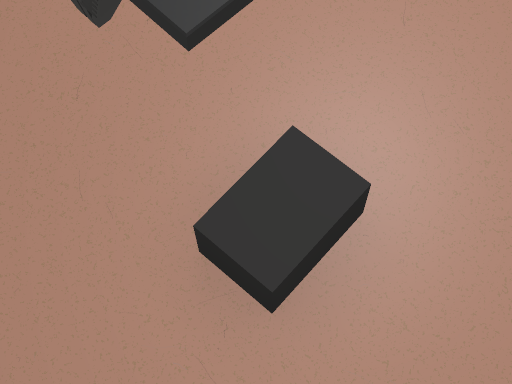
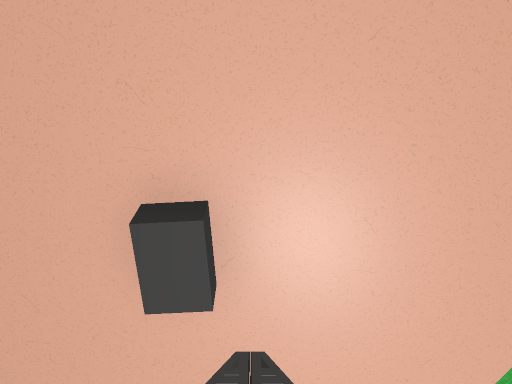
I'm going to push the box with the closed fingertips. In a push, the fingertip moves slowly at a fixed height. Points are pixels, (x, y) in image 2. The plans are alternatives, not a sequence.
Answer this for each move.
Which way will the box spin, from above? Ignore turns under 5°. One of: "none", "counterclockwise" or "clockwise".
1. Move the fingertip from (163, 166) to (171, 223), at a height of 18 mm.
none
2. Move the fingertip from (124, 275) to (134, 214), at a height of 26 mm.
clockwise
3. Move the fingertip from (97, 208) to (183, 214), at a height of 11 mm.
clockwise
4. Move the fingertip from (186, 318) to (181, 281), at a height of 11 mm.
none
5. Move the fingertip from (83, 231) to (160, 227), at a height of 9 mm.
clockwise
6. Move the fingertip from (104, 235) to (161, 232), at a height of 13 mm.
clockwise
